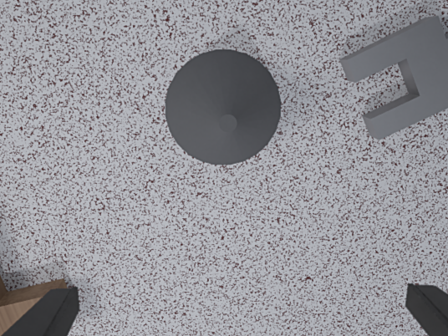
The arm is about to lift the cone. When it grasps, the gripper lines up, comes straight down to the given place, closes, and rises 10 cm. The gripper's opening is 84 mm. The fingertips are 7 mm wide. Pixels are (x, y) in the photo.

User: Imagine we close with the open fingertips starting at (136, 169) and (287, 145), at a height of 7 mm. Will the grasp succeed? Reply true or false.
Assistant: false
